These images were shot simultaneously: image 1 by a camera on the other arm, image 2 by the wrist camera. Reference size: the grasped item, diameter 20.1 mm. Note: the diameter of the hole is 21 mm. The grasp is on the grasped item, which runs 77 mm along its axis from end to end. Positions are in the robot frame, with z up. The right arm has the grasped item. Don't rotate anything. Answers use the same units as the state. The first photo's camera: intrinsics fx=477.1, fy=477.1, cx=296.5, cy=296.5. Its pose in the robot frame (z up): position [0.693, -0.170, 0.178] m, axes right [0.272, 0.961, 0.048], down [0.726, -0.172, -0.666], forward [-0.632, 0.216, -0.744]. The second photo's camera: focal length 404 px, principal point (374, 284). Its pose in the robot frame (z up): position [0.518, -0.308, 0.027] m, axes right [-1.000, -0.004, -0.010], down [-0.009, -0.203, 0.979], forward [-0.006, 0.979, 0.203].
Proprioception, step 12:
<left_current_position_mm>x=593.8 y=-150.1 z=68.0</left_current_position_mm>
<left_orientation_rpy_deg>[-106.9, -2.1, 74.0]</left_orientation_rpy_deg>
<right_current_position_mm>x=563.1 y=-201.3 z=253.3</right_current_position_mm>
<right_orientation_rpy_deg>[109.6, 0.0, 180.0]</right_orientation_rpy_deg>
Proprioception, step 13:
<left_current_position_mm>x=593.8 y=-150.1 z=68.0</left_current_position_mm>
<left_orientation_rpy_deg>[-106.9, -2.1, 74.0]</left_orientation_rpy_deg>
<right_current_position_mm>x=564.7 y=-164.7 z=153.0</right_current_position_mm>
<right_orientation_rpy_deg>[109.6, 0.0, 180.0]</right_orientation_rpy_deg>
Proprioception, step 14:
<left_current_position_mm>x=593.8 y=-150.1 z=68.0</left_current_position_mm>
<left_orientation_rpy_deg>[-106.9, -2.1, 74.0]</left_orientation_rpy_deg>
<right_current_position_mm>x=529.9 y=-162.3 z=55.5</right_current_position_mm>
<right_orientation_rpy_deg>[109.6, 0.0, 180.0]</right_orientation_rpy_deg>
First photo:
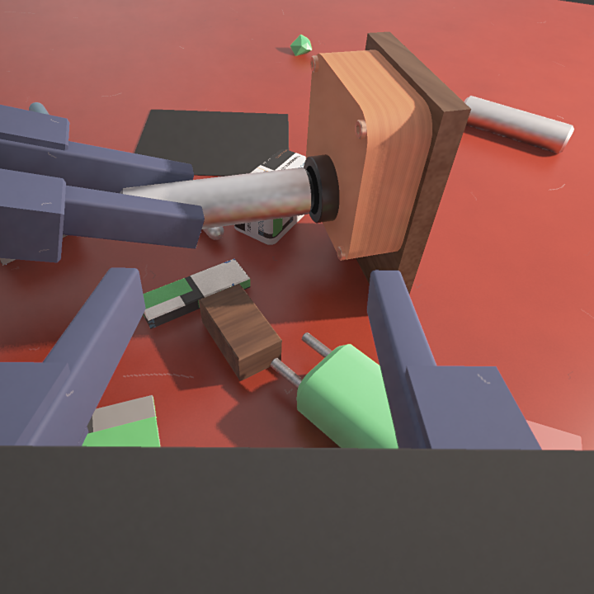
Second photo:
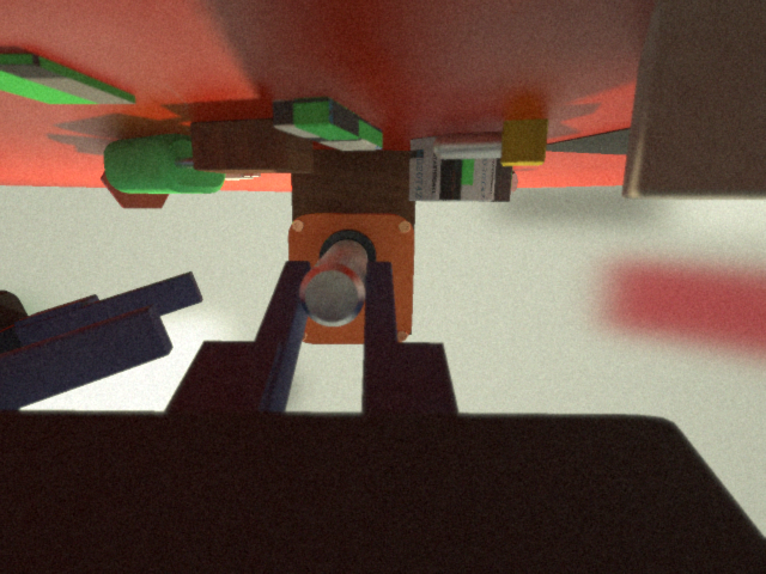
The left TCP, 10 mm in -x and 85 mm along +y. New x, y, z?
x=583.8 y=-65.1 z=68.0
